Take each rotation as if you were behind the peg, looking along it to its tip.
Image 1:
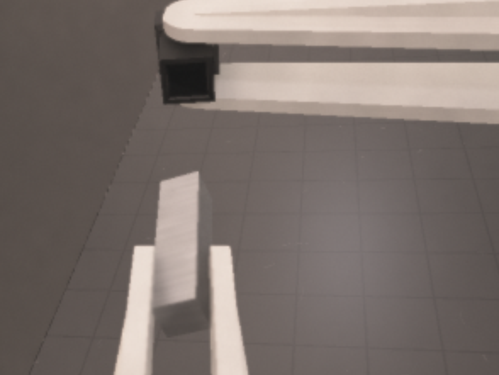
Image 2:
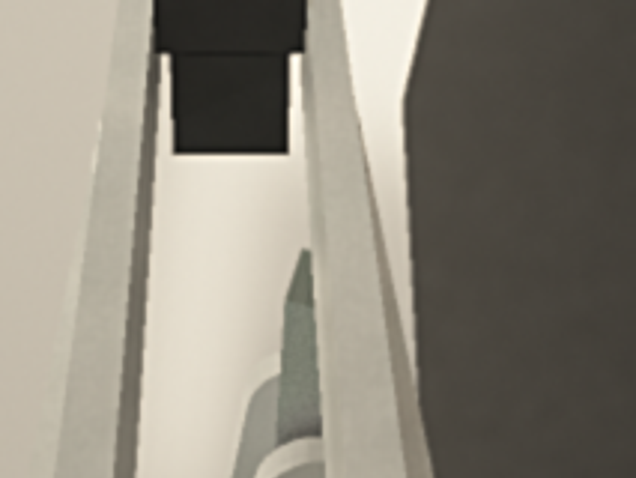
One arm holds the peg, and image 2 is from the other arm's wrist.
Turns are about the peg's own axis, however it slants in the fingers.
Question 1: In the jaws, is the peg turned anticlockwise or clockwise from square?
anticlockwise
